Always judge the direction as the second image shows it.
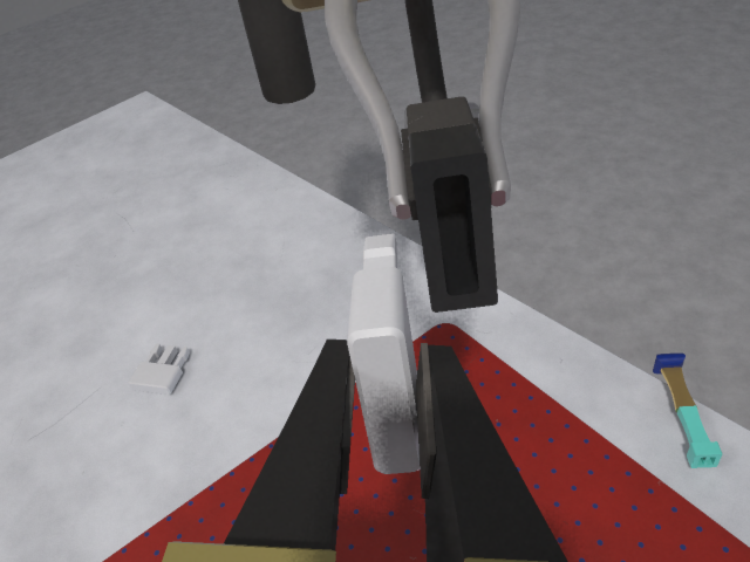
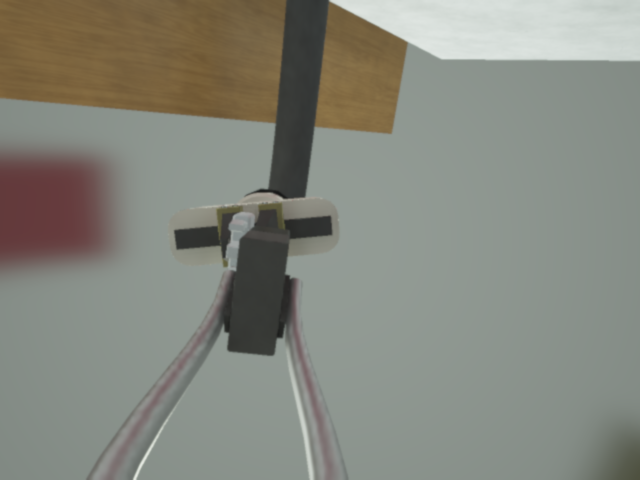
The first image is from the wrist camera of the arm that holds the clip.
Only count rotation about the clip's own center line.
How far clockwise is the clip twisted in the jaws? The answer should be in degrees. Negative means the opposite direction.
12

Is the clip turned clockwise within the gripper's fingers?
yes

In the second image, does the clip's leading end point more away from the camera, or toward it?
toward
